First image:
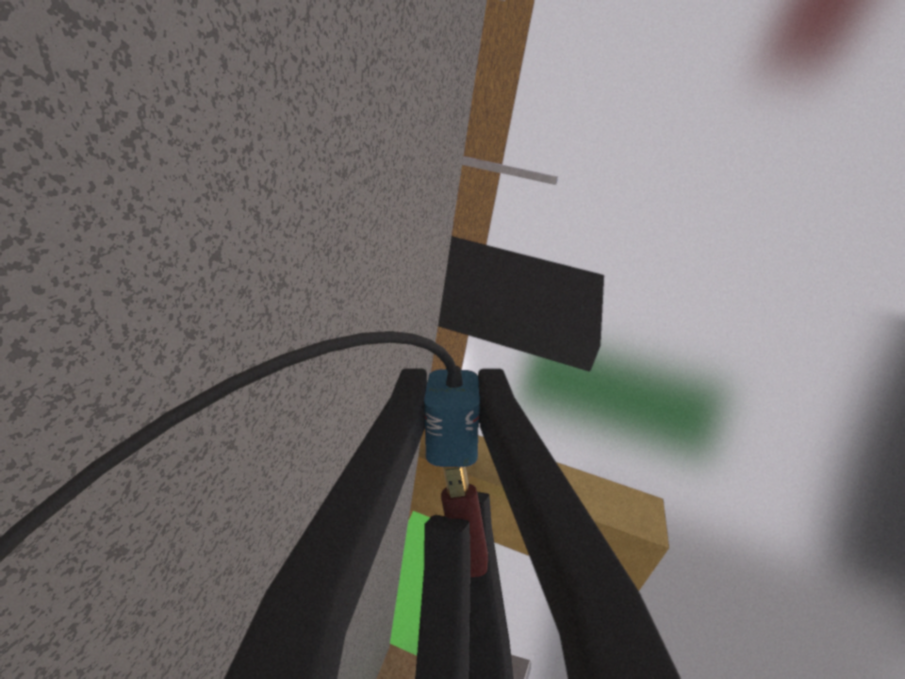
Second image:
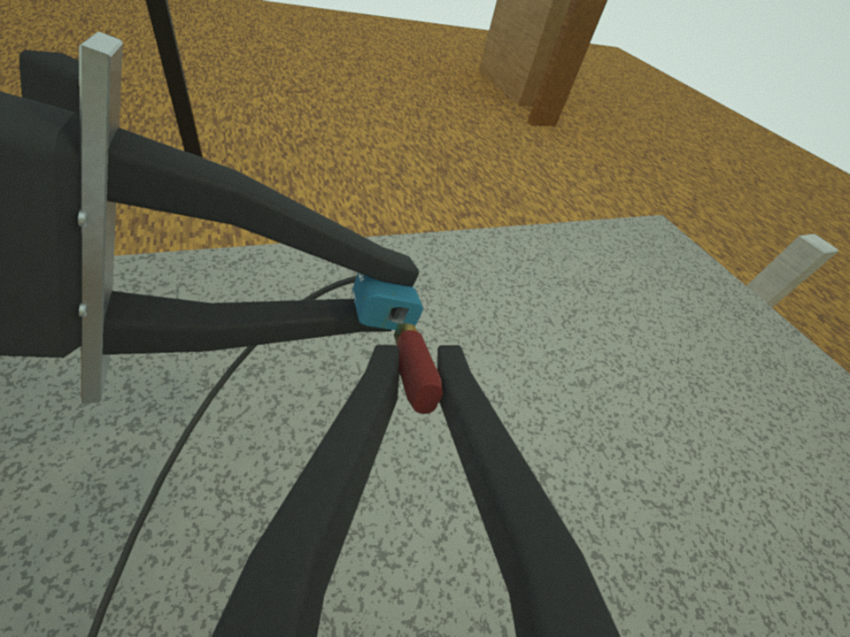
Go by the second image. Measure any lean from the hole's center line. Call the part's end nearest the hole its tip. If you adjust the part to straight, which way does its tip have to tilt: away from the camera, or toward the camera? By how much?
Toward the camera, 12 degrees
